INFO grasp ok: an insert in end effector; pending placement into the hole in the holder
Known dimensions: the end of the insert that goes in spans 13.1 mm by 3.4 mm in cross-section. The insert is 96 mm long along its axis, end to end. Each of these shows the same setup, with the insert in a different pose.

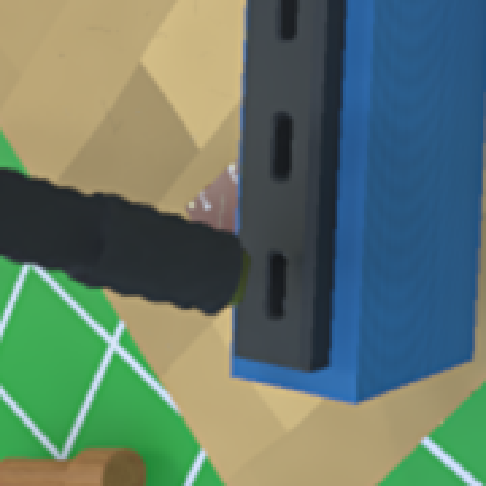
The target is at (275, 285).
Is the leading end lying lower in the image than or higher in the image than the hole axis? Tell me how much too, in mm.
Higher, 2 mm

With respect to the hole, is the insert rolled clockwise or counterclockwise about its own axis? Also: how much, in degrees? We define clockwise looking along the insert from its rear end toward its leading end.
Counterclockwise, 3.8 degrees

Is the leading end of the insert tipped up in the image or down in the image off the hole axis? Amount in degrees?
Down, 18.1 degrees

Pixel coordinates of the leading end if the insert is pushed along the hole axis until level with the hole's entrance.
(267, 275)

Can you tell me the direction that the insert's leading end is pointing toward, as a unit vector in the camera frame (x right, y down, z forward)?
[0.56, 0.28, 0.78]

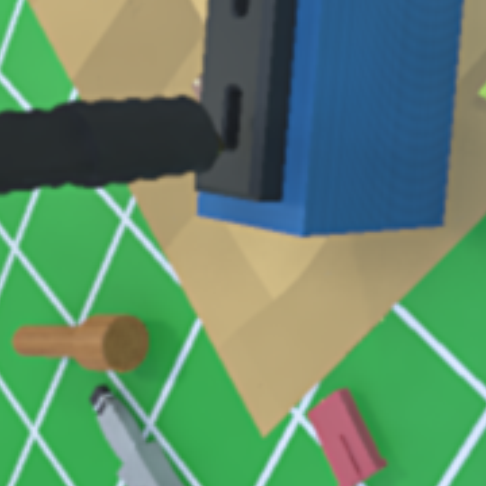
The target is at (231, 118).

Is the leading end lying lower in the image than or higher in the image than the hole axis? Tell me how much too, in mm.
Lower, 3 mm

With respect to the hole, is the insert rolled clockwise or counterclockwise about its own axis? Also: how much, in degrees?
Counterclockwise, 35.6 degrees

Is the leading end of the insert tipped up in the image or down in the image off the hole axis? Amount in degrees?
Up, 5.4 degrees

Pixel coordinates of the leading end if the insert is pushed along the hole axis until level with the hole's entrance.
(232, 133)

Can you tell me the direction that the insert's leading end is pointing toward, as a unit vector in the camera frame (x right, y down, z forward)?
[0.46, -0.11, 0.88]

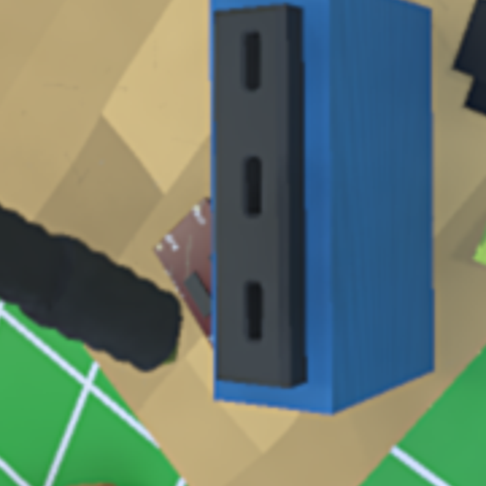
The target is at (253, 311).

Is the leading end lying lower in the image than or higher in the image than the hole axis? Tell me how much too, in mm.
Lower, 2 mm

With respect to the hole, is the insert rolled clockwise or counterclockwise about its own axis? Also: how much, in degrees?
Counterclockwise, 10.4 degrees

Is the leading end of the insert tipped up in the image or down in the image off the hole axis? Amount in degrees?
Down, 26.2 degrees

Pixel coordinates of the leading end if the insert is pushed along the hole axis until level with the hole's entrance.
(253, 321)

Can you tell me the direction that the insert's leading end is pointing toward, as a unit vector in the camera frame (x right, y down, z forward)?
[0.38, 0.45, 0.81]

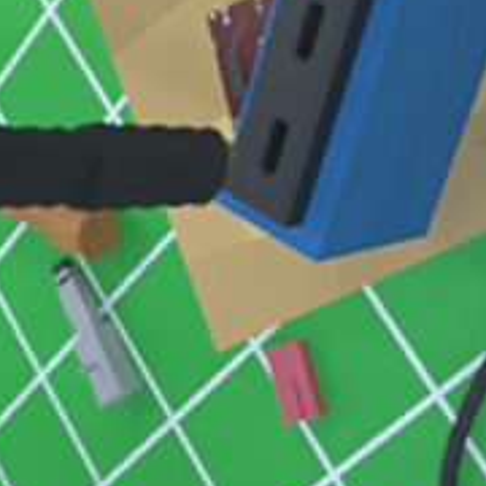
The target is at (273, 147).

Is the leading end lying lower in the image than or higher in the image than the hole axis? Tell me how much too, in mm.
Lower, 4 mm

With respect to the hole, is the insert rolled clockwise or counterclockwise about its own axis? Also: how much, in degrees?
Clockwise, 2.8 degrees

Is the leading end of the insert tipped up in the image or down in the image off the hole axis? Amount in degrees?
Down, 3.2 degrees

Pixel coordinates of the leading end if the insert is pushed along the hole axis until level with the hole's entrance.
(298, 160)

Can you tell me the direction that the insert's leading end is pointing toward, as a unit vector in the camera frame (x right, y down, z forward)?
[0.50, -0.01, 0.87]

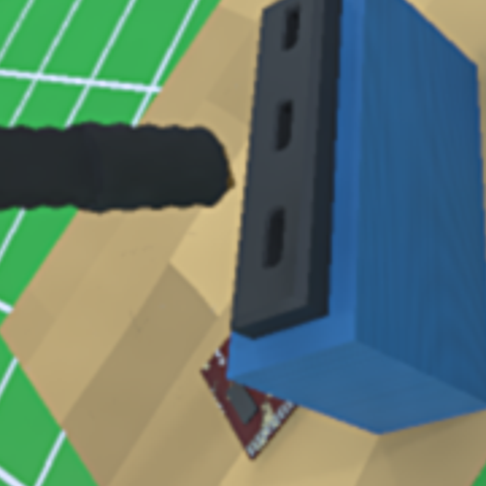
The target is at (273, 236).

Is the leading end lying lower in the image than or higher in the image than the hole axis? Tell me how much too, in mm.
Higher, 8 mm

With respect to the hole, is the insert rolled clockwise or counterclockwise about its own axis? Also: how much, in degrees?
Counterclockwise, 1.7 degrees

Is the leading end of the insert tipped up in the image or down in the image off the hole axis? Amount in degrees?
Up, 21.3 degrees

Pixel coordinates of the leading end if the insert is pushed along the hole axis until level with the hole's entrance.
(265, 189)

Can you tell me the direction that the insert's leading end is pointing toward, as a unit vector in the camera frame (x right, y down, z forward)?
[0.50, -0.01, 0.87]

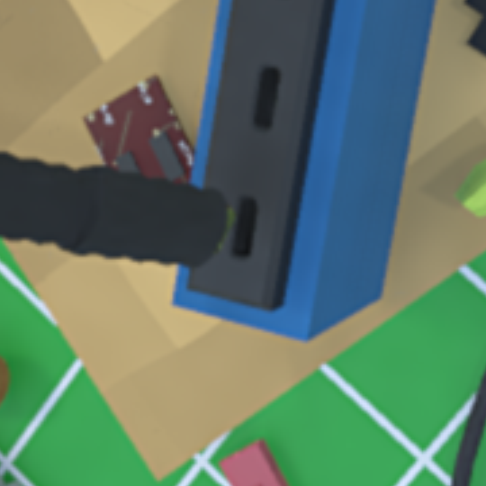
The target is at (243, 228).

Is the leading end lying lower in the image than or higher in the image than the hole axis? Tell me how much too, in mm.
0 mm

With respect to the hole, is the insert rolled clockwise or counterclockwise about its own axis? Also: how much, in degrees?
Clockwise, 14.6 degrees

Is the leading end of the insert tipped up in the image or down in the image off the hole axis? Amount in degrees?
Down, 16.3 degrees

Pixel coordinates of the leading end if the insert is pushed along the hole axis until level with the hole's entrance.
(244, 226)

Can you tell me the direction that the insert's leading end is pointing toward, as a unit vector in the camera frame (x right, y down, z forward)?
[0.49, 0.16, 0.86]

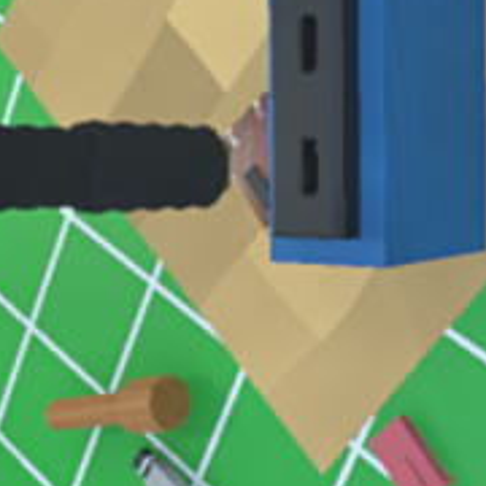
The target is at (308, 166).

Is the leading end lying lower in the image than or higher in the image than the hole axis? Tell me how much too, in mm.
0 mm

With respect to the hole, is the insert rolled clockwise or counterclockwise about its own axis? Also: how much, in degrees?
0.0 degrees

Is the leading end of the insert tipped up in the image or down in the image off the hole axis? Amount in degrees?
0.0 degrees

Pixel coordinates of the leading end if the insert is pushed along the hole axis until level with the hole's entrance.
(308, 166)

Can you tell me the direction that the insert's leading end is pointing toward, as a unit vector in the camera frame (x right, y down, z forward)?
[0.50, -0.01, 0.87]

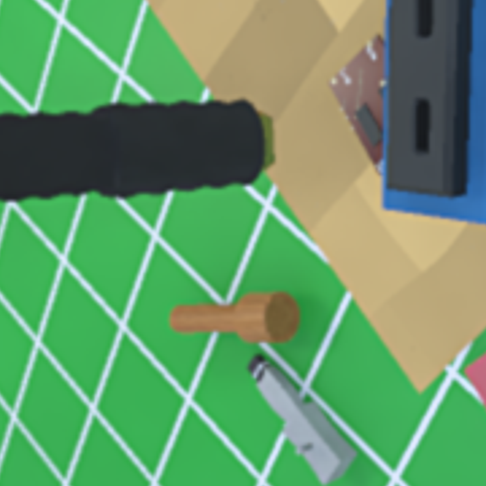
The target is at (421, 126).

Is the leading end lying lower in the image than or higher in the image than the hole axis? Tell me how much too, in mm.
Lower, 1 mm

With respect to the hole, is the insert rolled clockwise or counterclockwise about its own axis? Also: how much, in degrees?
Counterclockwise, 5.0 degrees

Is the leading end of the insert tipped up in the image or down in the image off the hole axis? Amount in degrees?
Down, 0.6 degrees

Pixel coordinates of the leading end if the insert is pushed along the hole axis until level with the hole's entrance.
(430, 128)

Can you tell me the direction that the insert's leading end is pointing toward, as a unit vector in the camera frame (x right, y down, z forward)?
[0.63, -0.08, 0.77]
